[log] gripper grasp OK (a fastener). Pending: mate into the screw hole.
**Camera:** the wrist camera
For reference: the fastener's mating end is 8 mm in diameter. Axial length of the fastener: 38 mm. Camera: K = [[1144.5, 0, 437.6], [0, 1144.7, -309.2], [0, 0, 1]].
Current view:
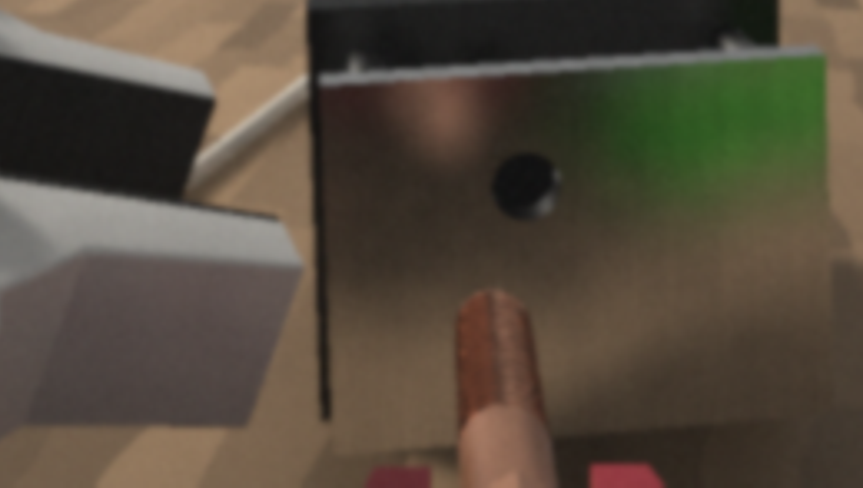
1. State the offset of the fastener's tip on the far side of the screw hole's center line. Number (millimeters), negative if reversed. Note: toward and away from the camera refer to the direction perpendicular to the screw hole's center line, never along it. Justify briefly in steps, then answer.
Leading end at (492, 327), screw hole at (526, 186)
Gap along the axis ≈ 25.3 mm
Pushed straight in, it lands at (467, 207)
Its miss has a component of 2.9 px away from the camera
Scale that way ≈ 7.98 px/mm
Offset = 2.9 / 7.98 = 0.4 mm
Answer: 0.4
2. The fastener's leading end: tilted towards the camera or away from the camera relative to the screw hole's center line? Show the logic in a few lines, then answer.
If it were straight, the fastener would be seen about 31° from end-on
It's seen about 29° from end-on
Its rear end leans 31 - 29 = 2° towards the camera, so its leading end points away from the camera
Answer: Away
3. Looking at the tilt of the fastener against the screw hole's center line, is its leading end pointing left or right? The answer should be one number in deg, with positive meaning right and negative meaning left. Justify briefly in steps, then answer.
Leading end at (492, 327)
20 mm back along its center line: (505, 460)
If it were straight, that would be at (522, 466)
The difference has a component of 14.5 px left
At about 12.11 px/mm, that's 14.5 / 12.11 = 1.2 mm
Its rear end leans asin(1.2 / 20) = 3° that way, so its leading end points right
Answer: 3
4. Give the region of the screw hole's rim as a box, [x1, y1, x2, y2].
[491, 152, 560, 220]
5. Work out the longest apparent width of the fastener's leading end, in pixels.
76
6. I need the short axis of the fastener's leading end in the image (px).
75
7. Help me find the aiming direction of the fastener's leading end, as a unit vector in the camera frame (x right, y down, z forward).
[-0.01, 0.00, 1.00]
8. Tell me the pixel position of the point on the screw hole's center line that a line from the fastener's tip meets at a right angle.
(564, 301)
